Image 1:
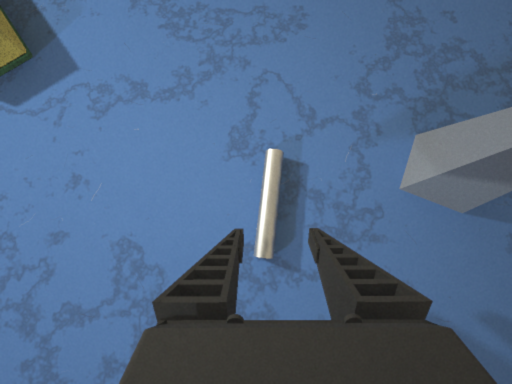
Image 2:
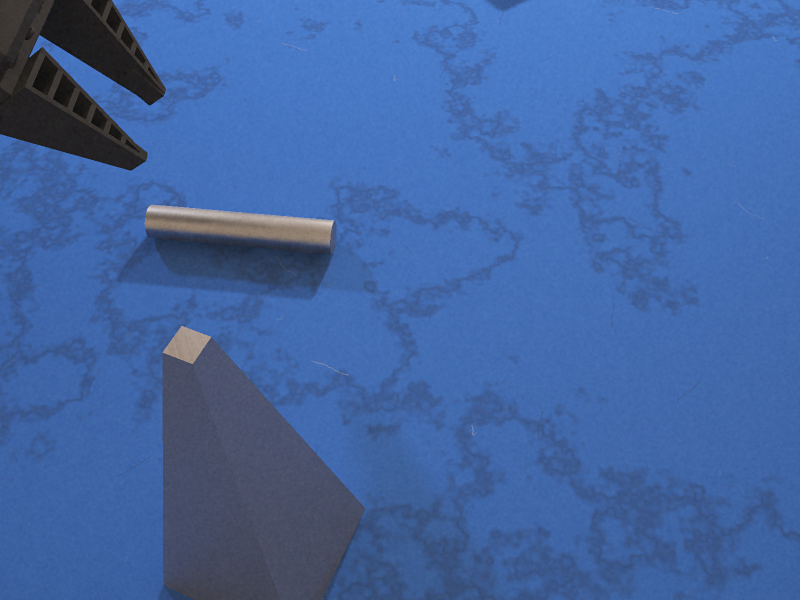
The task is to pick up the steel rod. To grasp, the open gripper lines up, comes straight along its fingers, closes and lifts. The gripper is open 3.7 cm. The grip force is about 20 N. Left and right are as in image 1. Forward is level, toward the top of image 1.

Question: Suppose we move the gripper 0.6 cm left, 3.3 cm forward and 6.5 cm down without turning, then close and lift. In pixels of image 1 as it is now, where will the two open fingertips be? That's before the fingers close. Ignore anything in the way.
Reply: (242, 197) and (283, 197)

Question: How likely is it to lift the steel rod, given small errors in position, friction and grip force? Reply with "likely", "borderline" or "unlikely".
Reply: likely
